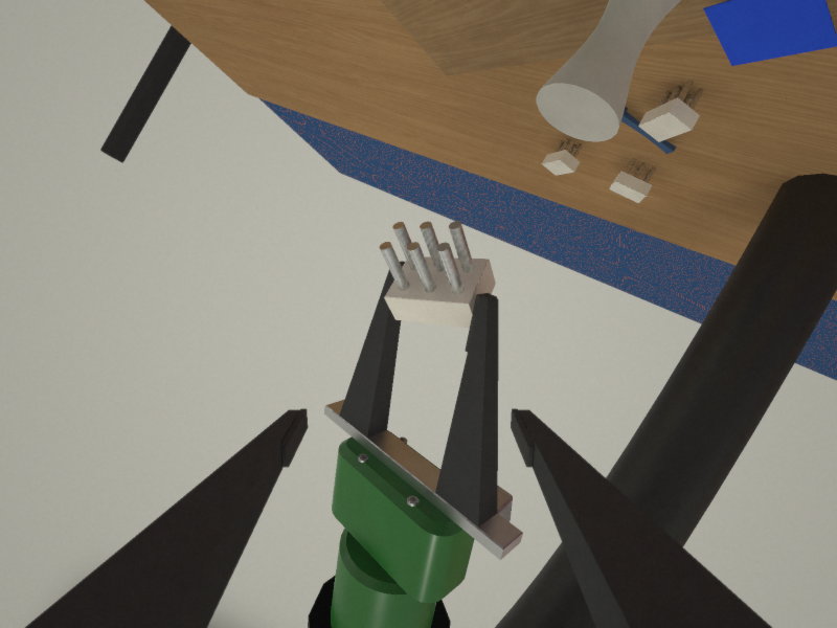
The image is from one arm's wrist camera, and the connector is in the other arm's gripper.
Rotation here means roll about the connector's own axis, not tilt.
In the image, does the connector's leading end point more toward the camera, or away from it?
toward
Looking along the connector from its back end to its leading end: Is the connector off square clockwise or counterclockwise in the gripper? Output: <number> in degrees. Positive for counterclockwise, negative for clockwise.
-19
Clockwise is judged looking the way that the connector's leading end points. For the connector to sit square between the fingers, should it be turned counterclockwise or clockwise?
counterclockwise
